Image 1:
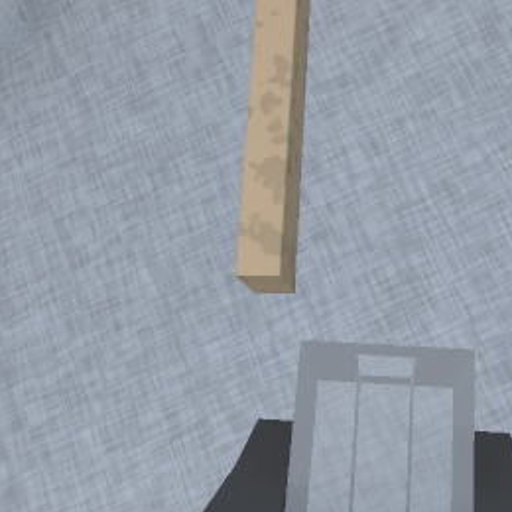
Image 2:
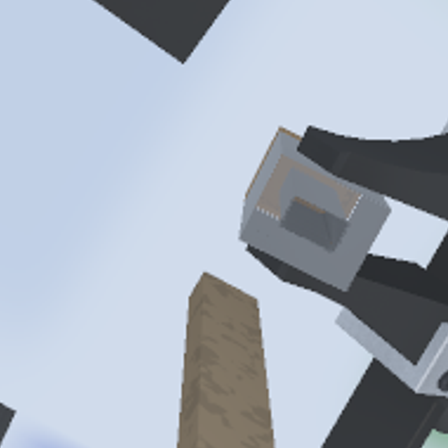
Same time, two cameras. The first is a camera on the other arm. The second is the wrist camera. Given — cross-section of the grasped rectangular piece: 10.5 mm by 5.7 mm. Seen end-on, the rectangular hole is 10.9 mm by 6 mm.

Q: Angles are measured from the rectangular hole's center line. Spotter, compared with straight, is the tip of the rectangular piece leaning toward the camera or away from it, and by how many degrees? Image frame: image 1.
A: Away from the camera, 5°

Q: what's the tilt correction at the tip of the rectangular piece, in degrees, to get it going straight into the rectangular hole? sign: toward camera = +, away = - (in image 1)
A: +5°

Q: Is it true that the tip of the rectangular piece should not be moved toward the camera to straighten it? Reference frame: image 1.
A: No

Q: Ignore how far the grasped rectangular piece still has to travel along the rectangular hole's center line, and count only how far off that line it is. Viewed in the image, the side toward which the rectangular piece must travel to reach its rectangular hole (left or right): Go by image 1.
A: Right

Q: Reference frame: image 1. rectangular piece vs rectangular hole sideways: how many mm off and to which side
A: 15.2 mm, left

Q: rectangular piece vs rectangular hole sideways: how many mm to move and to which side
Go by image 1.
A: 15.2 mm, right

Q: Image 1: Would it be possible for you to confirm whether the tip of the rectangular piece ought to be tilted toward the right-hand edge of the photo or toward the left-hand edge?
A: It ought to be tilted toward the left-hand edge.

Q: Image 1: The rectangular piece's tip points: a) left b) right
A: b

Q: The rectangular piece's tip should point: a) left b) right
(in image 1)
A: a

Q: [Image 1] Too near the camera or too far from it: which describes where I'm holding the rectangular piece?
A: Too far from it.

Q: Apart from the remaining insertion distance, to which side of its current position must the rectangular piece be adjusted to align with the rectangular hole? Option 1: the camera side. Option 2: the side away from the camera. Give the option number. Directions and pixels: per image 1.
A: 1
